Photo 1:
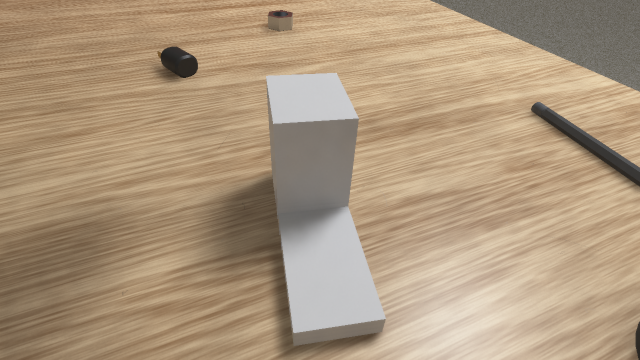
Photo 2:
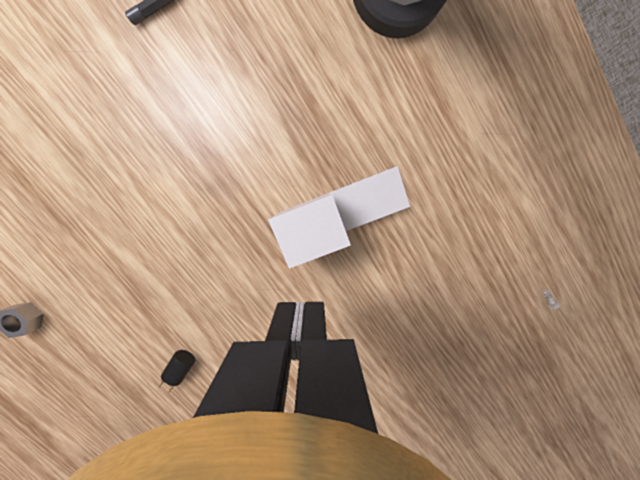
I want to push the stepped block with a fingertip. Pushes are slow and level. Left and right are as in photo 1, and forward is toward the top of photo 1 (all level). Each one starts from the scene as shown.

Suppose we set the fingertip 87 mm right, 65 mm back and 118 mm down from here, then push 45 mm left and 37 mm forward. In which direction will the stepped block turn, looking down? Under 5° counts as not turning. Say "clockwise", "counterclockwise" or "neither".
clockwise

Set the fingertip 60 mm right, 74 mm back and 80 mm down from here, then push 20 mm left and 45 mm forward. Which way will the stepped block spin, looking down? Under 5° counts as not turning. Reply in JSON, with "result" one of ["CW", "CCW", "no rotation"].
{"result": "no rotation"}

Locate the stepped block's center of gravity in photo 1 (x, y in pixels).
(310, 169)
